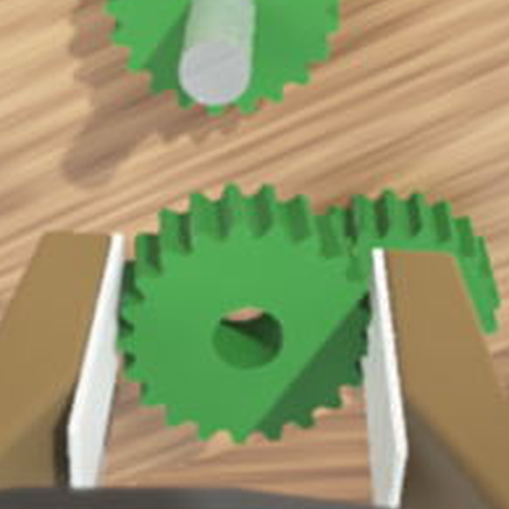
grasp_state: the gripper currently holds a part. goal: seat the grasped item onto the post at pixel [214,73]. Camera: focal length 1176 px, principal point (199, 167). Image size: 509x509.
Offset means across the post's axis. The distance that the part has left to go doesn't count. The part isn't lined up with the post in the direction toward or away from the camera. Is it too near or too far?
Too far
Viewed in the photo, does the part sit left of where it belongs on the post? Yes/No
No
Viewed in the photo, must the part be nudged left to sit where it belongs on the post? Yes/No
Yes
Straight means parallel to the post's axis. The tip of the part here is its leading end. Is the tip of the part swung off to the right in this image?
No.
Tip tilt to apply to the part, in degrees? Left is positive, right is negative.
-6°
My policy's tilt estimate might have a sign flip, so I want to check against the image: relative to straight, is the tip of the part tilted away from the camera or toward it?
The tip is tilted away from the camera.
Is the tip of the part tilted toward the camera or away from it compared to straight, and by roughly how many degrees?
Away from the camera, 5°
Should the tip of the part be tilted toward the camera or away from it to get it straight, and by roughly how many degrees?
Toward the camera, 5°
